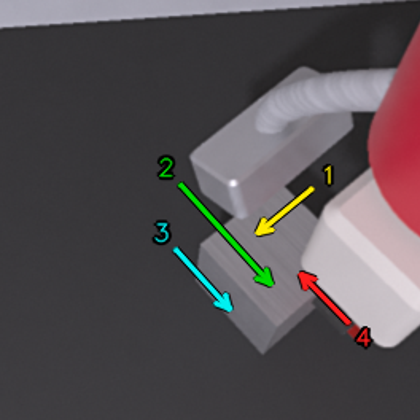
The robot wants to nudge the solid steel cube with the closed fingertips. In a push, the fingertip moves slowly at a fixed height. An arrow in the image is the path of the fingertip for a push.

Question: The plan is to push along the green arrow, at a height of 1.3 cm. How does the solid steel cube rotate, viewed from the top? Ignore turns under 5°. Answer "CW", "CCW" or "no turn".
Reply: no turn
